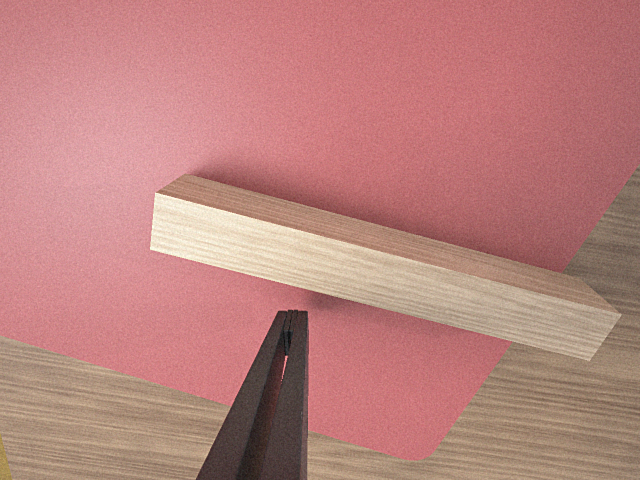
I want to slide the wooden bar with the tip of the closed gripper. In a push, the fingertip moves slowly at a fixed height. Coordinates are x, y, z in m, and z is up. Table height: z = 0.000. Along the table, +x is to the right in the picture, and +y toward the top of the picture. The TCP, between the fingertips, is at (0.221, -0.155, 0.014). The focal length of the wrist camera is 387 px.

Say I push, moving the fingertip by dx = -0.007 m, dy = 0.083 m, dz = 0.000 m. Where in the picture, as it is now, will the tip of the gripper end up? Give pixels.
(271, 141)

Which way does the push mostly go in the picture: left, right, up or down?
up

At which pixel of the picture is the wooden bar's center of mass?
(382, 265)

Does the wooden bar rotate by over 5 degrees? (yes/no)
yes

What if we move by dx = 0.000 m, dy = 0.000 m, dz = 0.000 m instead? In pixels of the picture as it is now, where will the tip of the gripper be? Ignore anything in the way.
(293, 322)
